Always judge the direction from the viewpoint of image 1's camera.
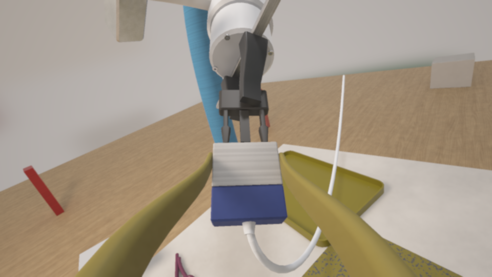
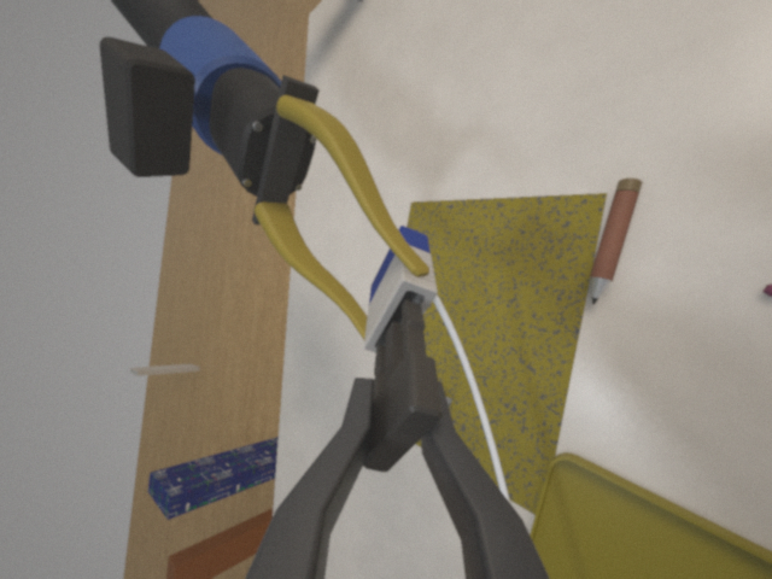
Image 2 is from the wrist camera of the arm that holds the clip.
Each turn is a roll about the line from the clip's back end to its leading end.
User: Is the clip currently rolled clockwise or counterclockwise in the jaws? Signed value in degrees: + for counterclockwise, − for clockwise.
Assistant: 21
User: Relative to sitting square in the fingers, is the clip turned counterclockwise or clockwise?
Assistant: counterclockwise
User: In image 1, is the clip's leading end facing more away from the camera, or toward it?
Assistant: toward
